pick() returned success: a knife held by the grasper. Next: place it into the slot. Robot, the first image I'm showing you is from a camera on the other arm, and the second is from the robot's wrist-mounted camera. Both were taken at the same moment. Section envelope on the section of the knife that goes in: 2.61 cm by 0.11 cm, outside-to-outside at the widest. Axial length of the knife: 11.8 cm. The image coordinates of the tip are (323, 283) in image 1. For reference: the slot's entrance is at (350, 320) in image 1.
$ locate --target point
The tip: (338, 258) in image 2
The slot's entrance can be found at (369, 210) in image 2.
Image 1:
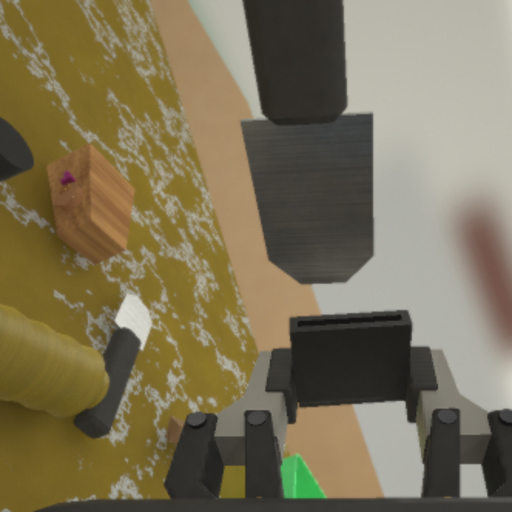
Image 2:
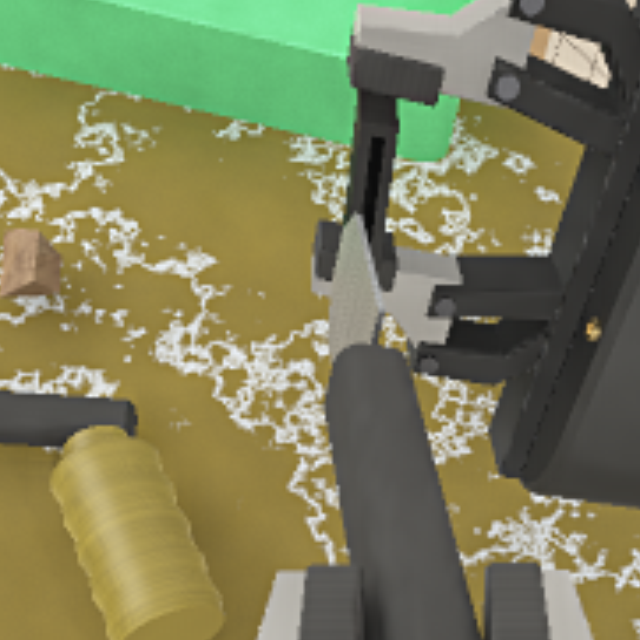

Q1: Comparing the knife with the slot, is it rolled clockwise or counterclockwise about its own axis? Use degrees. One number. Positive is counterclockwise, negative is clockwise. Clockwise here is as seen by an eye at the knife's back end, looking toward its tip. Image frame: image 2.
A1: -5

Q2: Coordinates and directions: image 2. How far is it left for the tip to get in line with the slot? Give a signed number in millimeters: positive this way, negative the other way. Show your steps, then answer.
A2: Tip at (338, 258), slot at (369, 210)
Gap along the axis ≈ 8.8 mm
Pushed straight in, it lands at (338, 237)
Its miss has a component of 30.2 px left
Scale that way ≈ 5.12 px/mm
Offset = 30.2 / 5.12 = 5.9 mm
Answer: -5.9

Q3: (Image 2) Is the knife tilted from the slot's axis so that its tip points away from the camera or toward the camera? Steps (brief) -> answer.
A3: If it were straight, the knife would be seen about 26° from end-on
It's seen about 29° from end-on
Its back end leans 29 - 26 = 3° away from the camera, so its tip points toward the camera
Answer: toward

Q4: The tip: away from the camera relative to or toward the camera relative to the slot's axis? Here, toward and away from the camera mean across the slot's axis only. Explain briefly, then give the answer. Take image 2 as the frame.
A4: Image 2: tip at (338, 258), slot at (369, 210)
Image 1: tip at (323, 283), slot at (350, 320)
Let g be the gap along the axis, d the offset away from image 2's camera, and s the offset to the right in image 2
s ≈ -5.9 mm
In image 2 it looks 8.5 mm out along the axis: 0.4 g + 0.92 d + 0.03 s = 8.5
In image 1 it looks 9.9 mm out along the axis: 0.83 g - 0.11 d - 0.55 s = 9.9
Solving: g = 8.8 mm, d = 5.6 mm
Answer: away

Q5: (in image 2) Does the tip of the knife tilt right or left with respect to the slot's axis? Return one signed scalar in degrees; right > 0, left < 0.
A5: -7
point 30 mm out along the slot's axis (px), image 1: (348, 208)
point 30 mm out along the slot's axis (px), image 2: (371, 283)
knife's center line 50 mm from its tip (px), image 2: (372, 416)
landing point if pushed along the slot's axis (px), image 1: (325, 311)

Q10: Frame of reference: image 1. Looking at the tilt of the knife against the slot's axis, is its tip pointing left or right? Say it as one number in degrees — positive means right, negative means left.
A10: 2

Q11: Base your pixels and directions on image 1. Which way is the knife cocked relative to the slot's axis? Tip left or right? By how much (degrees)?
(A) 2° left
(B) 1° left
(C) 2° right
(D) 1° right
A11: C

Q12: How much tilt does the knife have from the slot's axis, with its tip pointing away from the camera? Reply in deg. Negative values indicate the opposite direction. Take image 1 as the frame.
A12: 7

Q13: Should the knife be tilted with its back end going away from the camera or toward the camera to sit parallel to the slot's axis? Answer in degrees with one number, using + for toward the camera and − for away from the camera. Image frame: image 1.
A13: -7
